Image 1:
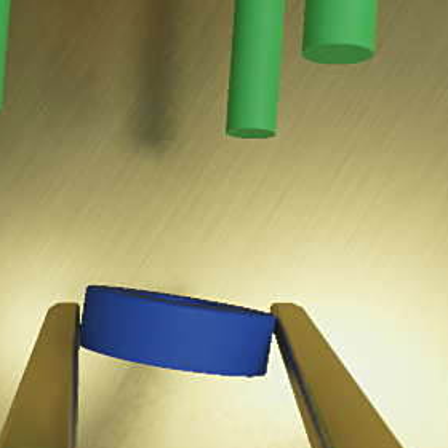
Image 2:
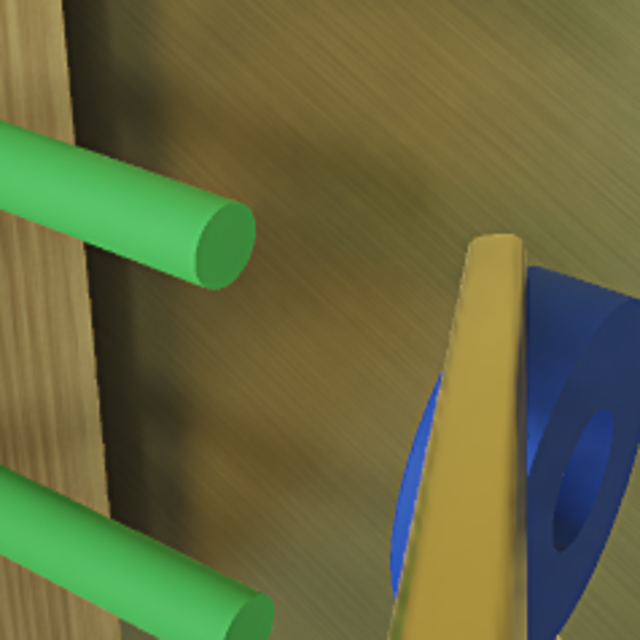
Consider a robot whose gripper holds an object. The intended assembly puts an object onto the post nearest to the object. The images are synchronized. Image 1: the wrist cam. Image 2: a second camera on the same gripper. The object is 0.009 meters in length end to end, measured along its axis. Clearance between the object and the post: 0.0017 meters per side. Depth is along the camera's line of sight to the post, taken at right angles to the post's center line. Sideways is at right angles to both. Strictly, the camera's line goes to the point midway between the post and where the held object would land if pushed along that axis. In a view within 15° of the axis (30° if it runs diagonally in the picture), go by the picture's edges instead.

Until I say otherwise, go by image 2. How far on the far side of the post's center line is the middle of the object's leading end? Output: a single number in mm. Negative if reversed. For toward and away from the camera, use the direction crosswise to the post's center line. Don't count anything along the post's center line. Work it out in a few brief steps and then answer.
Image 2: leading end at (480, 440), post at (225, 246)
Image 1: leading end at (180, 299), post at (250, 133)
Let g be the gap along the axis, d the offset away from image 2's camera, and s the offset downward in image 2
s ≈ 6.9 mm
In image 2 it looks 23.3 mm out along the axis: 0.8 g + 0.59 d - 0.02 s = 23.3
In image 1 it looks -8.3 mm across the axis (right is positive): -0.79 d - 0.62 s = -8.3
Solving: g = 25.5 mm, d = 5.1 mm
Final answer: 5.1
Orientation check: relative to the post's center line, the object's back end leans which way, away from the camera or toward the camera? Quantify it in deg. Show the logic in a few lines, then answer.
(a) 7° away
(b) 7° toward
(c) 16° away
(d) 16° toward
If it were straight, the object would be seen about 64° from end-on
It's seen about 71° from end-on
Its back end leans 71 - 64 = 7° away from the camera, so its leading end points toward the camera
Final answer: a
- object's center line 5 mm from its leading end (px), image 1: (175, 333)
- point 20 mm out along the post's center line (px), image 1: (240, 268)
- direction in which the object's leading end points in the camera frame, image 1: [0.15, -0.99, -0.05]
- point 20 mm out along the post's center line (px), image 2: (426, 319)
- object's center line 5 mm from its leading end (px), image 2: (540, 463)
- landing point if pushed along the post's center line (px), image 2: (226, 338)
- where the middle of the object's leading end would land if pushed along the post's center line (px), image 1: (193, 127)
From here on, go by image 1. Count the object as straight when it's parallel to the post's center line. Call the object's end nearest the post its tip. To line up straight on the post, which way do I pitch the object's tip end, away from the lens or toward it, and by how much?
Away from the lens, 5°
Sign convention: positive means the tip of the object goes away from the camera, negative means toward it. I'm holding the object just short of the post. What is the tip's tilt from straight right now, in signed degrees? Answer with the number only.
-5
